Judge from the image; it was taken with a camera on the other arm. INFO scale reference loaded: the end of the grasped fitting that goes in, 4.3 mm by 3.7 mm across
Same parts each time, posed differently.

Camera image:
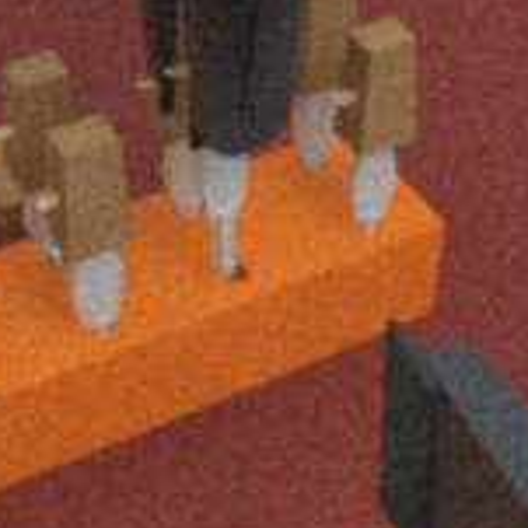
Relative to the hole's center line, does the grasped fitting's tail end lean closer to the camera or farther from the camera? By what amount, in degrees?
5.1° farther
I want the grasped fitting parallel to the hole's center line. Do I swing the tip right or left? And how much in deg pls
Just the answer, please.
1.3° left

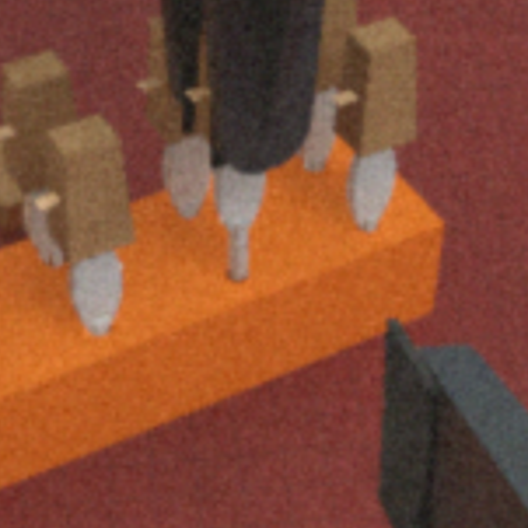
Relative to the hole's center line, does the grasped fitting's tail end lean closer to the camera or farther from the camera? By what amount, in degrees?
0.2° farther
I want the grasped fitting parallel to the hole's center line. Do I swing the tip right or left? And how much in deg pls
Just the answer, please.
0.1° left

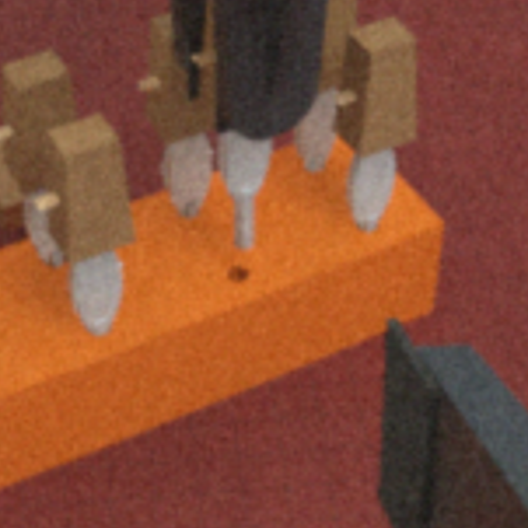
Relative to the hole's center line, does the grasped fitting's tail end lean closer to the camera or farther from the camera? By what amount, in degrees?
0.0°
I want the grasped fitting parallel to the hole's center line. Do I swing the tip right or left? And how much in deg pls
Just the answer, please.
0.0°

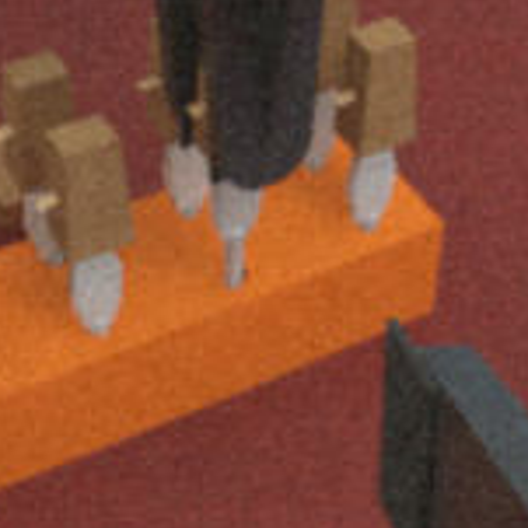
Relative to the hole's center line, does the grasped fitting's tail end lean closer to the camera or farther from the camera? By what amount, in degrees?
2.4° closer
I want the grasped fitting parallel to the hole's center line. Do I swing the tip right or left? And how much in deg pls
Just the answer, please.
1.4° right

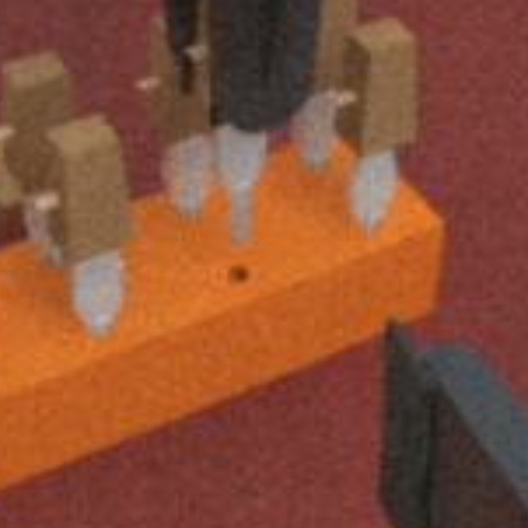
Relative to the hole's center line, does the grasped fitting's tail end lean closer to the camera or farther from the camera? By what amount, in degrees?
0.0°
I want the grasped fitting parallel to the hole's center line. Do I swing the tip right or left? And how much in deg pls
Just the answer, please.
0.0°

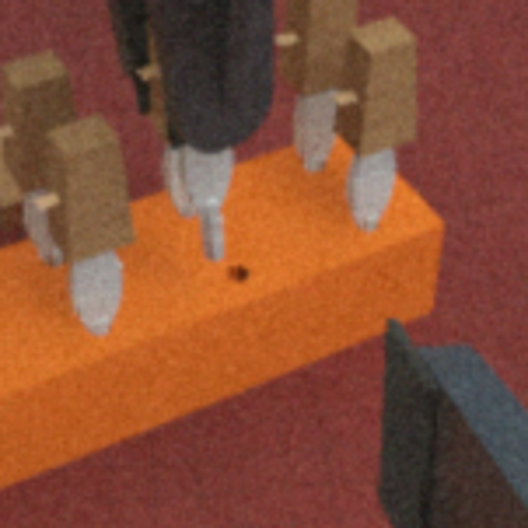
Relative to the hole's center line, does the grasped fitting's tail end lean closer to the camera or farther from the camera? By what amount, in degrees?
1.9° closer
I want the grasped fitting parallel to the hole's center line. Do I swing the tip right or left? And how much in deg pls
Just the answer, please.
4.0° left

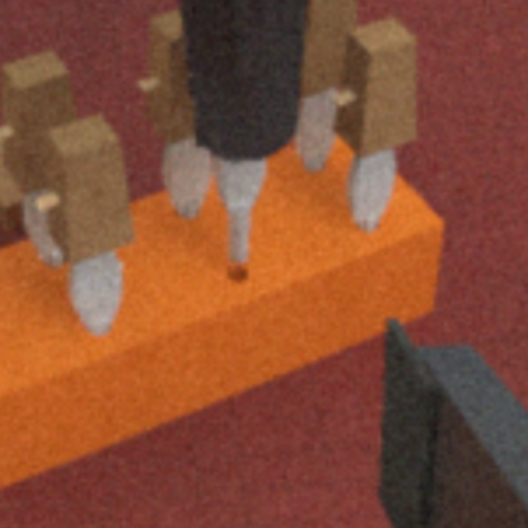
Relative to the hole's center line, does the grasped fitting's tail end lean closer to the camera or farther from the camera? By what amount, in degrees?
0.0°
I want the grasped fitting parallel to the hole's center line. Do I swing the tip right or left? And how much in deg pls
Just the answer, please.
0.1° left

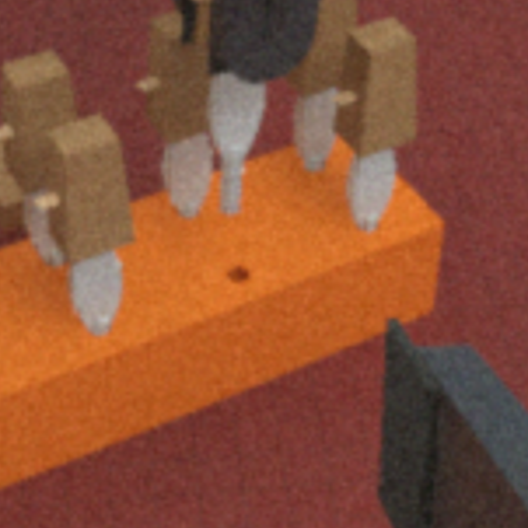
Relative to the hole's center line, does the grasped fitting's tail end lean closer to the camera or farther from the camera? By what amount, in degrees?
5.4° farther
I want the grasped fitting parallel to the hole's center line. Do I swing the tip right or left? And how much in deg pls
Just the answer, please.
2.8° right
